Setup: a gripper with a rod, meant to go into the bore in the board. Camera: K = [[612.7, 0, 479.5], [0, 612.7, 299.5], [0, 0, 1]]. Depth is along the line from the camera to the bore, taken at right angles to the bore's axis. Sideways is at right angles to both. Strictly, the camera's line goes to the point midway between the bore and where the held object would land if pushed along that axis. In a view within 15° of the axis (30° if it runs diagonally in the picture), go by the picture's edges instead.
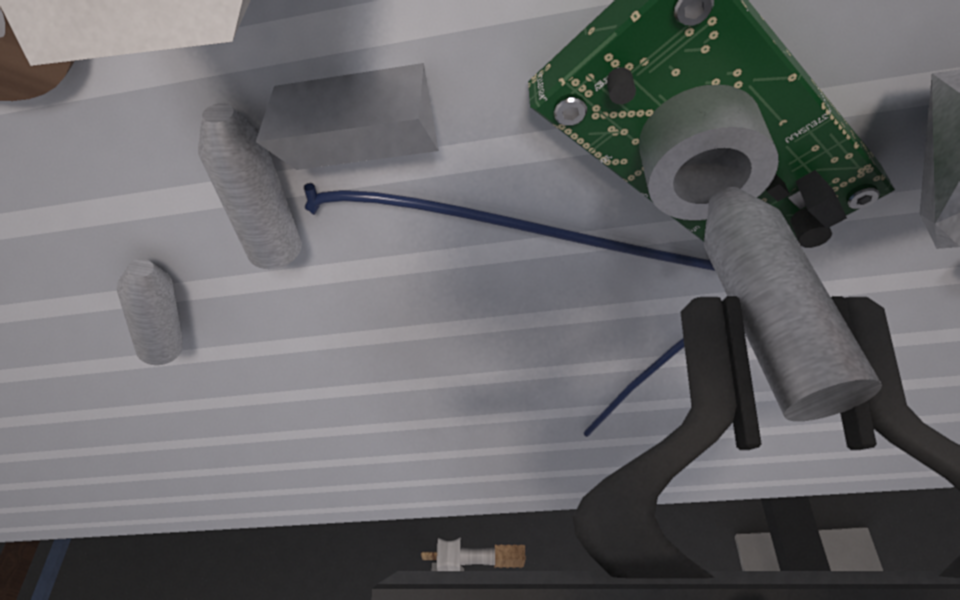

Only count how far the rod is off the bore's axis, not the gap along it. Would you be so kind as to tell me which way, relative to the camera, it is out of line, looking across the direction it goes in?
Away from the camera
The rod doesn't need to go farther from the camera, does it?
No, it doesn't.
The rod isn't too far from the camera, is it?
Yes, it is.
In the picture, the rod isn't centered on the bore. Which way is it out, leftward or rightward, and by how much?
Rightward, 1 mm
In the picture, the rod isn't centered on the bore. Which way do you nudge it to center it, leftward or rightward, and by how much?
Leftward, 1 mm
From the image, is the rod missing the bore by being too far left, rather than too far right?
No
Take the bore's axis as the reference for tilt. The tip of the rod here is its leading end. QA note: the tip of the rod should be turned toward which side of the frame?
Right
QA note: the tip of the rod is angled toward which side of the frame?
Left
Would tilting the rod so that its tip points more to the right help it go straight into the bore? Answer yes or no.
yes
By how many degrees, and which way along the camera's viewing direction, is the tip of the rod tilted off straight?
5° toward the camera
